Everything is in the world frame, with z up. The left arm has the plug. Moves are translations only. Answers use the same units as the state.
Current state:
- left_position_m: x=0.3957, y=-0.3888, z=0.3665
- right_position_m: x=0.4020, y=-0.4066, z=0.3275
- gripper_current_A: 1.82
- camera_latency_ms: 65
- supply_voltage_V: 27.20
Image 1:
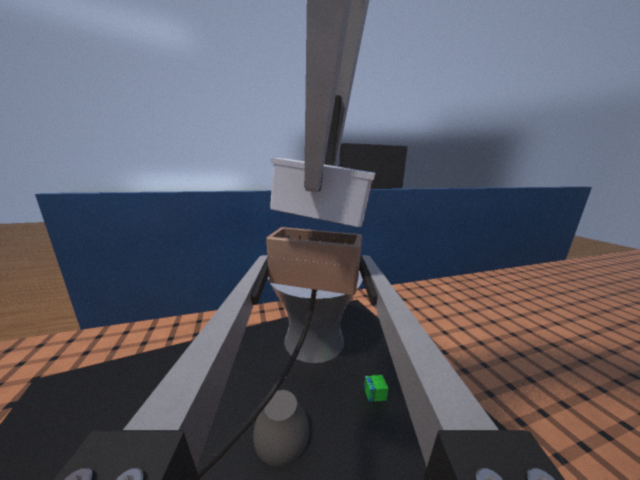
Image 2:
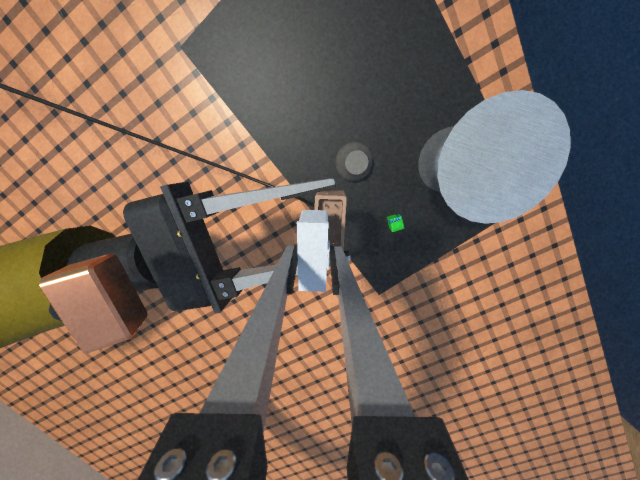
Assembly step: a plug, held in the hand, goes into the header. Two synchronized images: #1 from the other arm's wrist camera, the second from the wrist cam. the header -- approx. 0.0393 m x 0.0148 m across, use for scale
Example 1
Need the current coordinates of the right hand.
x=0.4020, y=-0.4066, z=0.3275
